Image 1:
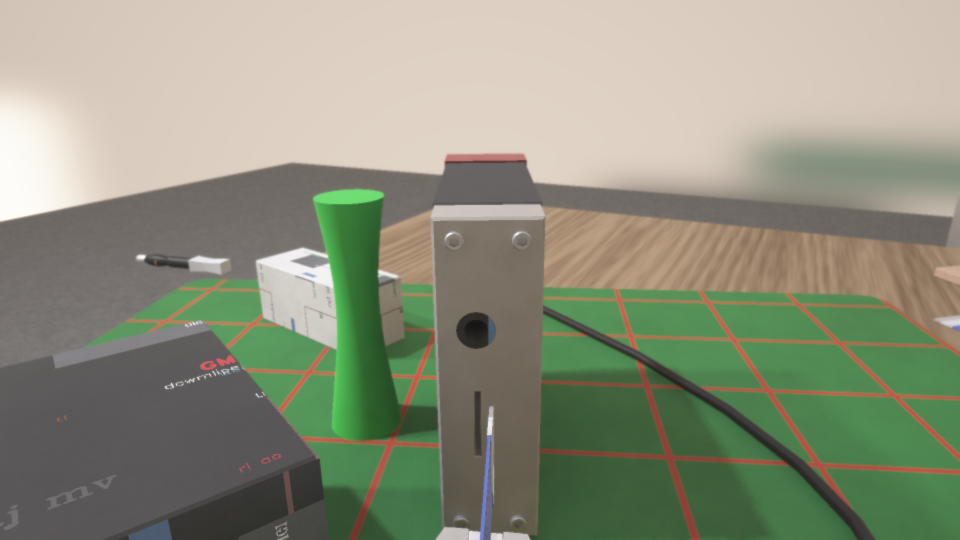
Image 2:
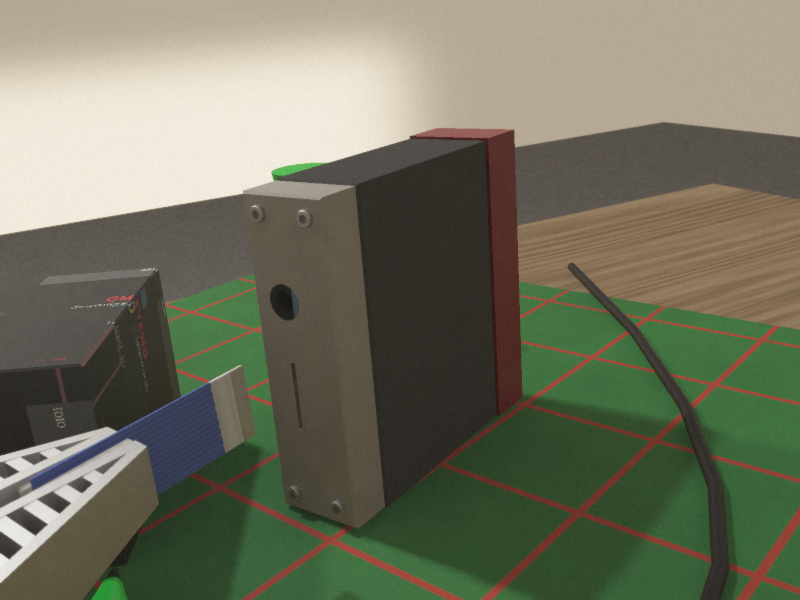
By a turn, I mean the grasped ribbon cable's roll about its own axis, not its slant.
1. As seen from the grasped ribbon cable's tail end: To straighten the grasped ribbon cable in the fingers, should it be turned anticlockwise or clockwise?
Clockwise
